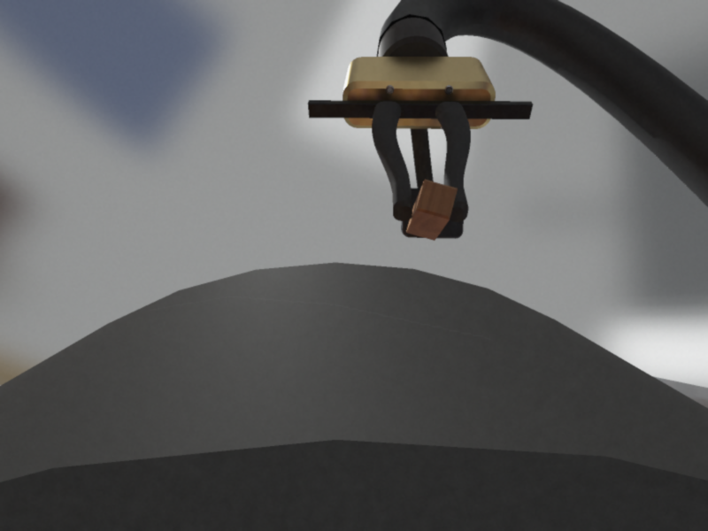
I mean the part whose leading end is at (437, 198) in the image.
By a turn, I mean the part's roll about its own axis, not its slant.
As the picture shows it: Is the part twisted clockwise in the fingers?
Yes
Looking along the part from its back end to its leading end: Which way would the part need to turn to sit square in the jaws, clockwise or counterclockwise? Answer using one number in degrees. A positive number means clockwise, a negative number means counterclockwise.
+14
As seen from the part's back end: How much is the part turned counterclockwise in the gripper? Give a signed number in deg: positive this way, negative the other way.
+14
